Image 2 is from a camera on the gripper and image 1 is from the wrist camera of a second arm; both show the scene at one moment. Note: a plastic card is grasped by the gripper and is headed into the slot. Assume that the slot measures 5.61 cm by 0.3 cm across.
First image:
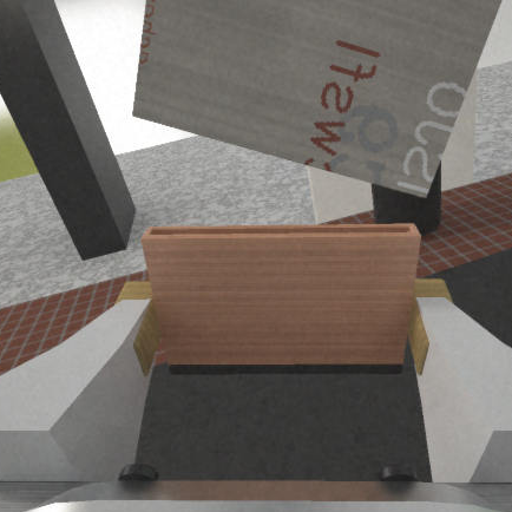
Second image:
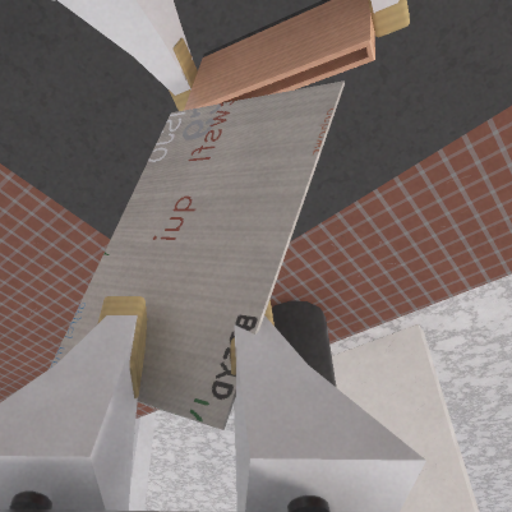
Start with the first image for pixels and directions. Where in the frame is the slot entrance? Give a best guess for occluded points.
(280, 229)
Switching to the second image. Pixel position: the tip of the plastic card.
(247, 99)
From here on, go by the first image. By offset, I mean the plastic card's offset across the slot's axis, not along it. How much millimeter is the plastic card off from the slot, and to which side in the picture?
1.1 mm to the right
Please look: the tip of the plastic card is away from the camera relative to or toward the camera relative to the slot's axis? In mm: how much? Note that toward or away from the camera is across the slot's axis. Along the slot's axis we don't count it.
toward, 8.6 mm
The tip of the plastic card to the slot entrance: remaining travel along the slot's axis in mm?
17.7 mm
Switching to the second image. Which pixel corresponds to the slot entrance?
(270, 89)
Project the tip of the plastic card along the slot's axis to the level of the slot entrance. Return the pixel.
(255, 65)
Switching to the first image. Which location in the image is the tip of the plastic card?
(283, 158)
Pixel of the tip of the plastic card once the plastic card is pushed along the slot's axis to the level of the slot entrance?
(286, 247)
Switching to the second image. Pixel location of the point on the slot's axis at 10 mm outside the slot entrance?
(267, 108)
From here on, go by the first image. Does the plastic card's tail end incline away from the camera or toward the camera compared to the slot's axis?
away
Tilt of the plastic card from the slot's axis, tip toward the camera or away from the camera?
toward
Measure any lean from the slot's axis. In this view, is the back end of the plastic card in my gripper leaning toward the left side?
No
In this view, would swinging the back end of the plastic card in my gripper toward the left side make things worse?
No
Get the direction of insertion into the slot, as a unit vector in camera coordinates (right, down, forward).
[0.02, 0.86, 0.52]
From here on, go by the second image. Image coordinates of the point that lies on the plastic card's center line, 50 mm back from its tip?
(180, 256)
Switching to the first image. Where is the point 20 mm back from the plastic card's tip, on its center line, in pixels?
(315, 35)
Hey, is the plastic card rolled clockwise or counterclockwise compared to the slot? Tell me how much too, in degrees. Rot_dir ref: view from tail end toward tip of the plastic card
0°
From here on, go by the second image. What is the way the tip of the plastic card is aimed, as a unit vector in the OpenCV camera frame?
[0.36, -0.89, 0.29]
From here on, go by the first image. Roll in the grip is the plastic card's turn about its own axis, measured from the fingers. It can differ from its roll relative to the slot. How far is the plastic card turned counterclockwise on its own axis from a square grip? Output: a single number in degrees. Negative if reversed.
31
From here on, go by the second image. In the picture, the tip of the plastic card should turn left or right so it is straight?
left
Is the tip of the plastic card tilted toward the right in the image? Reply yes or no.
yes
